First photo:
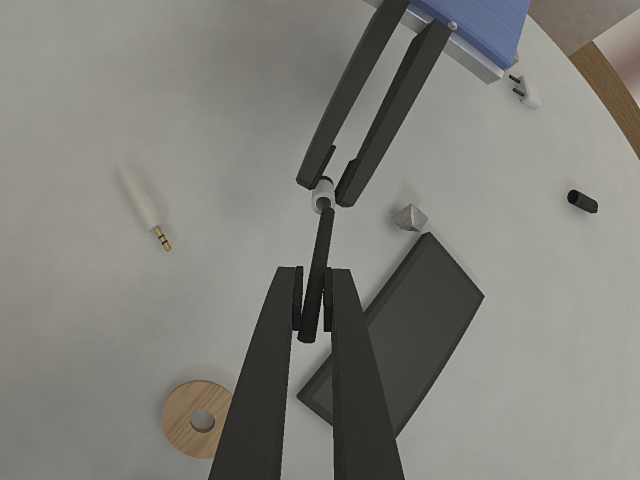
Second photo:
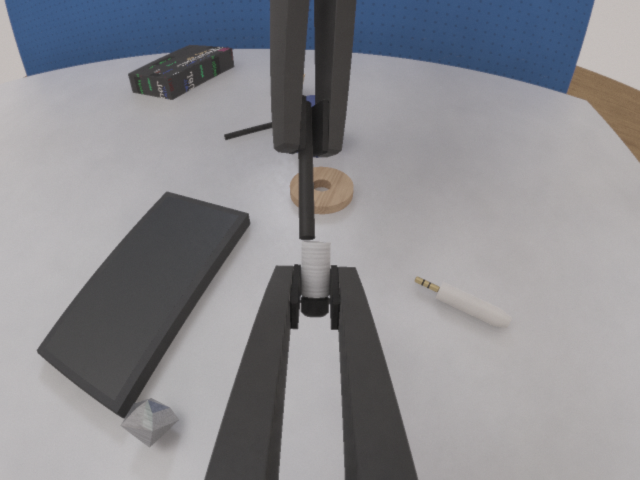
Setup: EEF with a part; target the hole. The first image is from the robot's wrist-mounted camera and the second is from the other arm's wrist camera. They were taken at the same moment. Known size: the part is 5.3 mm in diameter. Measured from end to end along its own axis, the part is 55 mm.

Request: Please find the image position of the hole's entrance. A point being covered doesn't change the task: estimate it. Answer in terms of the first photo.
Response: (323, 204)

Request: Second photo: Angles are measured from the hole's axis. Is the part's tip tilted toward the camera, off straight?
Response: Yes.

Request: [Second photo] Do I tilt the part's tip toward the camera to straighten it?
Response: No.

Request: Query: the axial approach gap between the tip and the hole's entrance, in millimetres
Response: 1

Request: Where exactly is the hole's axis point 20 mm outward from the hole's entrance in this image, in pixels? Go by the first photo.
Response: (323, 226)

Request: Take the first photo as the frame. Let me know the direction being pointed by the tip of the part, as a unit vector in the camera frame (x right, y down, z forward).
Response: [0.13, -0.72, 0.68]

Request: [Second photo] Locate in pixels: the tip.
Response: (307, 238)

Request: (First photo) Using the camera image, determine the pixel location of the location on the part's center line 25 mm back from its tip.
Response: (319, 261)

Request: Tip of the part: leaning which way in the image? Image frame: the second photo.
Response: Right

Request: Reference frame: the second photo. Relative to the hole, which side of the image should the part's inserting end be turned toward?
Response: Left

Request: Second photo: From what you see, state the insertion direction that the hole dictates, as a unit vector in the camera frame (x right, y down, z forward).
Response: [-0.02, 1.00, 0.05]

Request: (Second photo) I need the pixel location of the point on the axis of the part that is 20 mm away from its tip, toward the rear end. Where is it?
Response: (306, 182)

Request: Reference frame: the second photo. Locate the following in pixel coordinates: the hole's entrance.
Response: (316, 241)

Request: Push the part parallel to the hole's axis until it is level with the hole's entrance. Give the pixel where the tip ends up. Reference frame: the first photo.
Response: (328, 211)

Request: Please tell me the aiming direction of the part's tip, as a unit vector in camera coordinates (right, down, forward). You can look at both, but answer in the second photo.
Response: [0.03, 0.95, -0.30]

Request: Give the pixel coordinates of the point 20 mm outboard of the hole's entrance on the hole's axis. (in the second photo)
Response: (317, 179)

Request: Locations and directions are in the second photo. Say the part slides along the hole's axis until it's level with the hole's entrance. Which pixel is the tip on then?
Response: (307, 241)

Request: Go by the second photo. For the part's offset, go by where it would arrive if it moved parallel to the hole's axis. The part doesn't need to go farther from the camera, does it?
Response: No, it doesn't.

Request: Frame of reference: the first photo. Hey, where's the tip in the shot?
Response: (328, 212)
